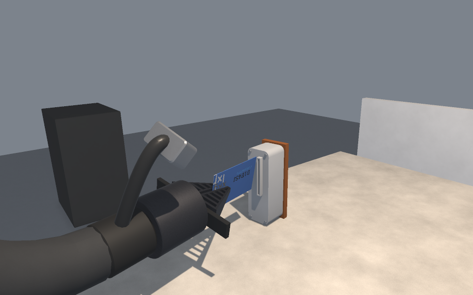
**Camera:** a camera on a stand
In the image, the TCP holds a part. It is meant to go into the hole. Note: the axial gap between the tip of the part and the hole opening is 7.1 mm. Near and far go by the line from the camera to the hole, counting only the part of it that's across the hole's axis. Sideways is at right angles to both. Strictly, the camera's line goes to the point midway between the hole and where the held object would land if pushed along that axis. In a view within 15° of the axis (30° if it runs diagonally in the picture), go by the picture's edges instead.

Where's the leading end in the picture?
(253, 173)
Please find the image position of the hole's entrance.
(258, 177)
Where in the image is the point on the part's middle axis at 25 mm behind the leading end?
(242, 178)
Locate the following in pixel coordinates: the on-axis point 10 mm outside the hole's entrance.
(254, 179)
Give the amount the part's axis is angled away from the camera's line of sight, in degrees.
42.9°
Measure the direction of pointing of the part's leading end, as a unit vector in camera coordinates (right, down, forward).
[0.65, -0.25, 0.72]
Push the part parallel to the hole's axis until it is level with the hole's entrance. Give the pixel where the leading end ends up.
(256, 171)
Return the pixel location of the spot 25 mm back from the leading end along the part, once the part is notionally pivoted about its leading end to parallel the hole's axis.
(242, 178)
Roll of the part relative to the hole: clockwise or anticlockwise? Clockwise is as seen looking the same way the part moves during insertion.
clockwise
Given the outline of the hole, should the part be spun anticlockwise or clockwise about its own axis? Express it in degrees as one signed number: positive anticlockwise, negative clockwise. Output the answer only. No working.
11.4
